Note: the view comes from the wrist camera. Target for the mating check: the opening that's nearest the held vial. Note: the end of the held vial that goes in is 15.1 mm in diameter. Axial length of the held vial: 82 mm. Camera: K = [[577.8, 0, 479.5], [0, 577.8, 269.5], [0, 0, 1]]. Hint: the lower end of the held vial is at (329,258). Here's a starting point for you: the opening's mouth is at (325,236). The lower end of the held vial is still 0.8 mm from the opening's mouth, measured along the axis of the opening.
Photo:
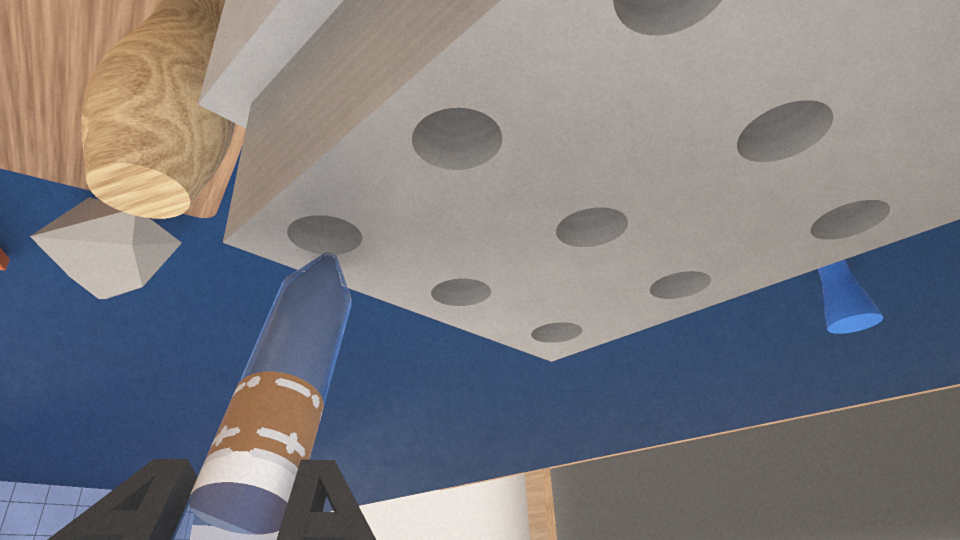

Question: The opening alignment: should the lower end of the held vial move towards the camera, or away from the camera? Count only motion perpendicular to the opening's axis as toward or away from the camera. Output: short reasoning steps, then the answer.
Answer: Tip at (329,258), opening at (325,236)
Gap along the axis ≈ 0.8 mm
Pushed straight in, it lands at (329,255)
Its miss has a component of 18.7 px away from the camera
Scale that way ≈ 2.32 px/mm
Offset = 18.7 / 2.32 = 8.1 mm
=> towards
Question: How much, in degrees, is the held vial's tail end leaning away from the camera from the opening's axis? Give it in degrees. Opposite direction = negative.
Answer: -20
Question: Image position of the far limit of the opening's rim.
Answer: (323,254)
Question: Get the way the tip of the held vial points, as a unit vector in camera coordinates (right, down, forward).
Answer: [0.01, -0.63, 0.78]
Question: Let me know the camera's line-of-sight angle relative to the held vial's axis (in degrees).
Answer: 41
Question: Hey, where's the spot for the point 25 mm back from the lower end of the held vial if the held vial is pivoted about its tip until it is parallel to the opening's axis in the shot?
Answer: (319,361)
